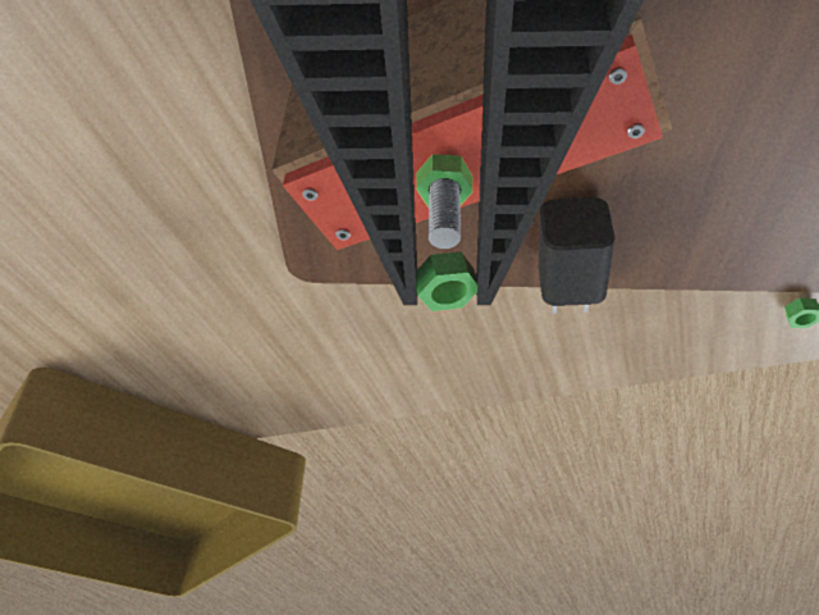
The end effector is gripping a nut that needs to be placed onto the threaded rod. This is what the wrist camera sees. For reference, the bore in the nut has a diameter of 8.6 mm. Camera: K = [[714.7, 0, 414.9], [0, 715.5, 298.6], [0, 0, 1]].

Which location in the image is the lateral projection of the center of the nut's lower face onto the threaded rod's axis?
[444, 268]

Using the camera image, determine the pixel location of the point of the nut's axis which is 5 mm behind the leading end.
[447, 286]

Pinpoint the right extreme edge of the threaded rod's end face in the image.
[460, 238]

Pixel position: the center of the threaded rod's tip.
[444, 238]

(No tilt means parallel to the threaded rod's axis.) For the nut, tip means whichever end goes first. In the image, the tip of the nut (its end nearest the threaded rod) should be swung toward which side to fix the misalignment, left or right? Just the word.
right

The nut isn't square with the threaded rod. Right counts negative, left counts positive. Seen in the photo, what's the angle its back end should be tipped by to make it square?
12°

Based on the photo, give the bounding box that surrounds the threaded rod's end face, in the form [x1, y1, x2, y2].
[428, 227, 460, 249]

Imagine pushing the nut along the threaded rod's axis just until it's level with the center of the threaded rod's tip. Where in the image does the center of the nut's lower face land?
[443, 240]

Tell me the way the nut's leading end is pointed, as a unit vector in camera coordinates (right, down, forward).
[-0.18, -0.77, 0.62]

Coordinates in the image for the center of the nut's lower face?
[443, 270]

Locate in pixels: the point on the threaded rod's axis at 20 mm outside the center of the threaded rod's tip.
[444, 302]

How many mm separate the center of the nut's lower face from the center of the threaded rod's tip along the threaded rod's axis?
10 mm
